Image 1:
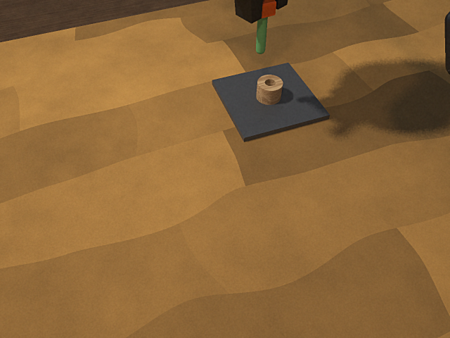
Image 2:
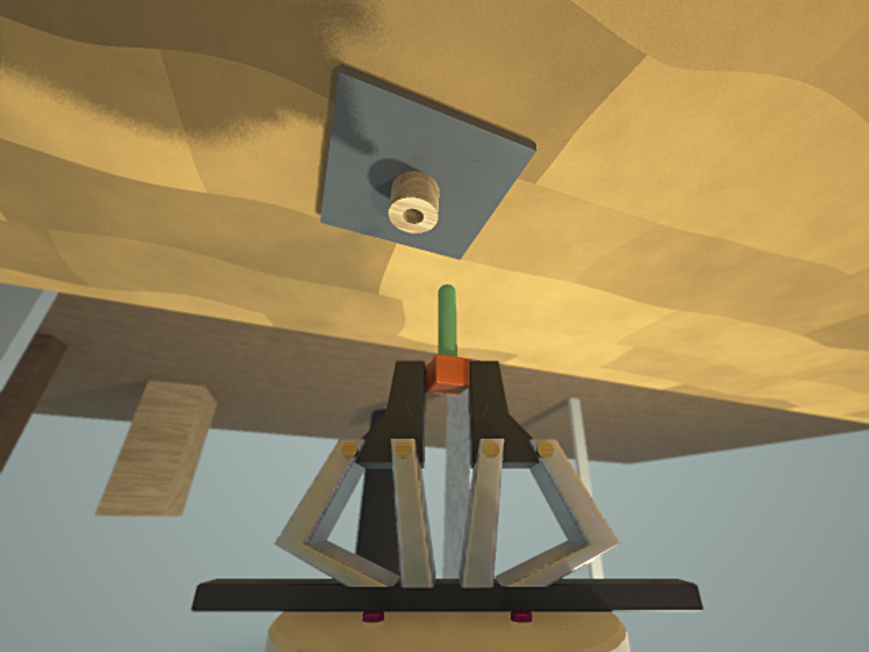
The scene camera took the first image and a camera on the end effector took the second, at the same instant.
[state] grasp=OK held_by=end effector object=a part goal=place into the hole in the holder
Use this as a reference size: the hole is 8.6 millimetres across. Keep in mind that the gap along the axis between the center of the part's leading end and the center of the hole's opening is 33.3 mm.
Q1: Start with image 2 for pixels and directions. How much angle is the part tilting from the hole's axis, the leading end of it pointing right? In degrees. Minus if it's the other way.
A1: -1.8

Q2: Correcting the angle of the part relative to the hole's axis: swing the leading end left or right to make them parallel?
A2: right

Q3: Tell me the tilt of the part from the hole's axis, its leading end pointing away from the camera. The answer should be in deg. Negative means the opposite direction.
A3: -0.3

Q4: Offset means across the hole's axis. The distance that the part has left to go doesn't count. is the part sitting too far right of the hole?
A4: yes

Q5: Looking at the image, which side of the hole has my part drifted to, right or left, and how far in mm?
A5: Right, 14.7 mm
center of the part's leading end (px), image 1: [260, 53]
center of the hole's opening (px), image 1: [270, 82]
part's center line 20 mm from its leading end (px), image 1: [261, 27]
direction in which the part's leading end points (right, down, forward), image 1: [0.03, 0.62, 0.79]
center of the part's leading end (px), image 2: [447, 285]
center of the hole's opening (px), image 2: [413, 216]
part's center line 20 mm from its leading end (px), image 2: [447, 334]
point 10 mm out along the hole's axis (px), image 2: [411, 235]
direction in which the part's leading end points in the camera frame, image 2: [-0.01, -0.90, 0.44]
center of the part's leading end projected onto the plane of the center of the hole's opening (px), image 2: [449, 217]
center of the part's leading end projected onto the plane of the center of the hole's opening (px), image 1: [256, 90]
